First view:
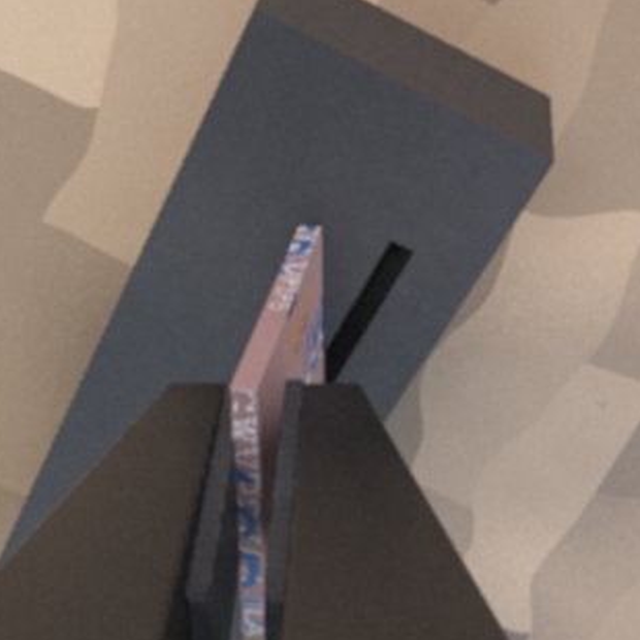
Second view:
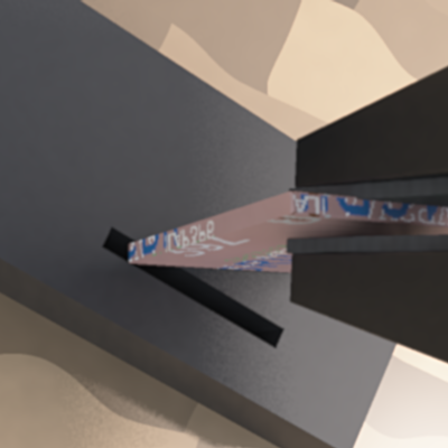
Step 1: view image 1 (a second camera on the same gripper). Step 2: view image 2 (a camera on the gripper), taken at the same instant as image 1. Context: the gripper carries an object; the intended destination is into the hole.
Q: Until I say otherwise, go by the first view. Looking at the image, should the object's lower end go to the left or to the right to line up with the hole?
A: right

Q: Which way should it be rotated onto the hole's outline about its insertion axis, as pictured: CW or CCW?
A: CW

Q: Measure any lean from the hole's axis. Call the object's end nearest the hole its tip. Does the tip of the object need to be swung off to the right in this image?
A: No.

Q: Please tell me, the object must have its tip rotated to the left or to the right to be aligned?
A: To the left.

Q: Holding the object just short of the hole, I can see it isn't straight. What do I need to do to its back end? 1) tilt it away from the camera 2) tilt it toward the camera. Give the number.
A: 1

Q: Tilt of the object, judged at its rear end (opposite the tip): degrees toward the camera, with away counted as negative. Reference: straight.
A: 5°

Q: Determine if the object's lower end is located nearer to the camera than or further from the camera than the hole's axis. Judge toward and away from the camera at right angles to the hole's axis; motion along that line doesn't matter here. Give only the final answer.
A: nearer
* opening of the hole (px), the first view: (347, 338)
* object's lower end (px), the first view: (312, 338)
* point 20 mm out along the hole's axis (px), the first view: (325, 457)
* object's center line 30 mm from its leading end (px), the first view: (253, 506)
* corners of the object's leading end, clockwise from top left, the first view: (300, 225), (321, 226), (323, 441), (303, 440)
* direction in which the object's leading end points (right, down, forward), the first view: [0.13, -0.50, 0.86]
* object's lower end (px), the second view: (222, 259)
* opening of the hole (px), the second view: (195, 289)
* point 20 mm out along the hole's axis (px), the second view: (277, 272)
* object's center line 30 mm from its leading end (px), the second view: (384, 215)
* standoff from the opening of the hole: 3 mm
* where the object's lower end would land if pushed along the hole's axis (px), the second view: (210, 262)
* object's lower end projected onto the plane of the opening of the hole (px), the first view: (316, 321)

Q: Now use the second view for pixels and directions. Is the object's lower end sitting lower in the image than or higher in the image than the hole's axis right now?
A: higher

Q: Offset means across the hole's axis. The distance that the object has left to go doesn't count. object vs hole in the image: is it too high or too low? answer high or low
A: high

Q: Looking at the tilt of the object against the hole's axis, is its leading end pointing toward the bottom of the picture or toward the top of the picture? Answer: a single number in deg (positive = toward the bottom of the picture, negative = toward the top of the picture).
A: +1
